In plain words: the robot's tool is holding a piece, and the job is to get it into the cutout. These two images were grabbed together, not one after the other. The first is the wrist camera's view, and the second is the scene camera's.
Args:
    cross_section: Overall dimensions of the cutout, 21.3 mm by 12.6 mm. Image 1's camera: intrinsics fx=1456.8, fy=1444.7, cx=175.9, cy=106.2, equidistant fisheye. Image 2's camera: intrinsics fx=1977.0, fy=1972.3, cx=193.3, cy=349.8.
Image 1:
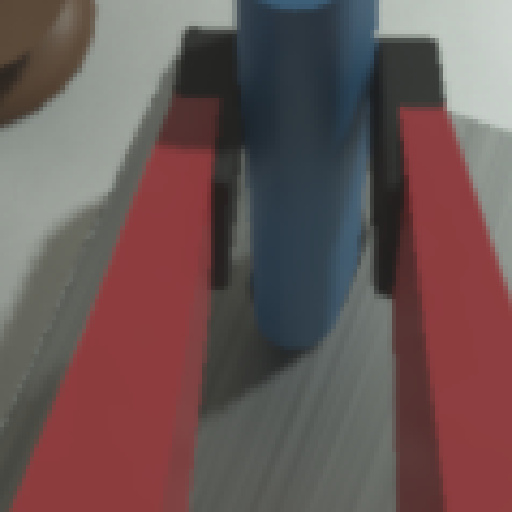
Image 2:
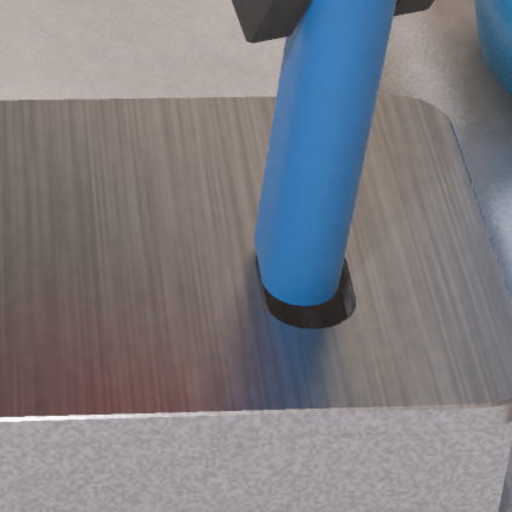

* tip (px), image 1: (306, 282)
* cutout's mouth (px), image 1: (309, 258)
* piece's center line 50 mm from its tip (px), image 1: (309, 94)
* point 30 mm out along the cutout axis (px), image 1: (317, 174)
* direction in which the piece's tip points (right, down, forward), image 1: [0.07, 0.52, 0.85]
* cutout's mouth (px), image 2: (305, 281)
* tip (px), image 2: (295, 260)
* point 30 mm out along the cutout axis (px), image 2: (321, 111)
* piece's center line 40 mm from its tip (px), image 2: (335, 40)
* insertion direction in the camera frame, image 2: [-0.04, 0.77, 0.64]
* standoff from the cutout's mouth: 1.0 mm
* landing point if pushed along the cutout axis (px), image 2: (295, 265)
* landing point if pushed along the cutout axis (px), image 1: (306, 284)
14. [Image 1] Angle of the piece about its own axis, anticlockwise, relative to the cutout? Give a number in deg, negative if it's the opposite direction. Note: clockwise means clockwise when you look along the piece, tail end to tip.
1
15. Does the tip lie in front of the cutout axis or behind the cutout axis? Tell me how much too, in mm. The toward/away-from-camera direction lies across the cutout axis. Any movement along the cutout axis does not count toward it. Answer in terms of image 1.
in front, 4.0 mm
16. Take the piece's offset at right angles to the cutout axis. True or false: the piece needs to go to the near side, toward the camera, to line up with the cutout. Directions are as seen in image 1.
False
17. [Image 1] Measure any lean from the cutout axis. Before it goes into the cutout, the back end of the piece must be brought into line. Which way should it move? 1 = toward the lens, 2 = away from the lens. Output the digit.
1
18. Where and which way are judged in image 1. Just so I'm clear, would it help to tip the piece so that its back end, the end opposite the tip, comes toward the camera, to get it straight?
Yes
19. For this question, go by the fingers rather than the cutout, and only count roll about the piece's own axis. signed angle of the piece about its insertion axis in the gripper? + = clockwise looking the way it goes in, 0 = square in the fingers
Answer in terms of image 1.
+17°
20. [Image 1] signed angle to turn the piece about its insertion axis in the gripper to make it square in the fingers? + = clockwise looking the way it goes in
-17°
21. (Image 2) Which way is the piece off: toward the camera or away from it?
Away from the camera, 3.6 mm.
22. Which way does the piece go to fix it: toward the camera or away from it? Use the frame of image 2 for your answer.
Toward the camera, 3.6 mm.
